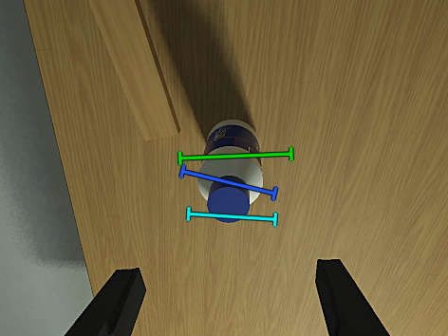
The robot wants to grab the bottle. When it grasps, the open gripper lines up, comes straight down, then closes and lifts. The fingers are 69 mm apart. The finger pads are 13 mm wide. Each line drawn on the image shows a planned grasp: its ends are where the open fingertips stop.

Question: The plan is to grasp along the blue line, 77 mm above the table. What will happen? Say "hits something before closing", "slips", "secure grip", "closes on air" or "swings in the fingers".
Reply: secure grip
